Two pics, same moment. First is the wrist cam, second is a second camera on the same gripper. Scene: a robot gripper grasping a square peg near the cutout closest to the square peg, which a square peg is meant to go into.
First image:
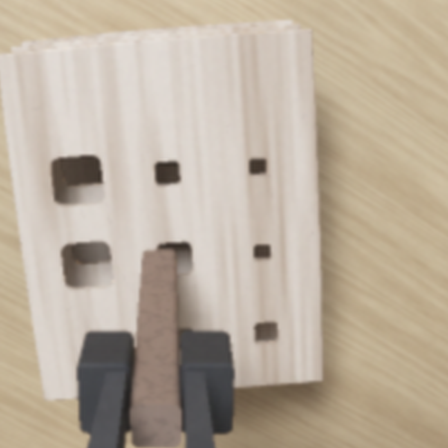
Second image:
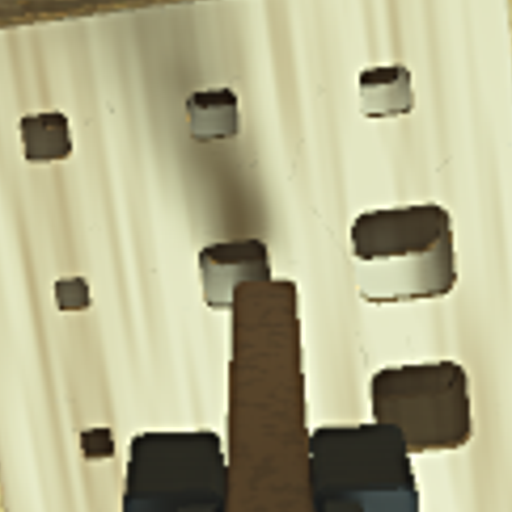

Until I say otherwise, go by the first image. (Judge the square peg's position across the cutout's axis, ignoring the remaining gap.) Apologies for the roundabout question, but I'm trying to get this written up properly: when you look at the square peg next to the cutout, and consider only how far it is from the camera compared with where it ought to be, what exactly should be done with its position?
Move it farther from the camera
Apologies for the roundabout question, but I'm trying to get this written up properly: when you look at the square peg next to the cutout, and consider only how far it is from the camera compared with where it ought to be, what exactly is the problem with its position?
It's too close to the camera
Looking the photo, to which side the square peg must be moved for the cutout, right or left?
Right
